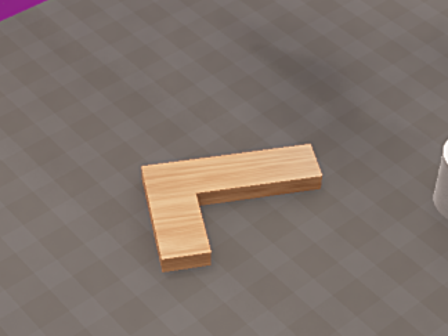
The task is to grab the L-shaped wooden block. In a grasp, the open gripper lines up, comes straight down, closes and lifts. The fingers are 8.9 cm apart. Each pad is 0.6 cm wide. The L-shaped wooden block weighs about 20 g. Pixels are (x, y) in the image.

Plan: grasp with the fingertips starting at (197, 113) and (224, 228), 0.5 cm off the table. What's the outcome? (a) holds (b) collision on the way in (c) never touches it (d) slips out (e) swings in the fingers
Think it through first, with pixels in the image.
Way in: clear.
The fingers overlap it by 0.5 cm from their tips.
Width at the pads: 2.4 cm
Once gripped, the pads press on it head-on.
Weight: about 20 g
Center of mass: (216, 193), 1.1 cm horizontally from the middle of where it's gripped
The pads can hold that.
Answer: a
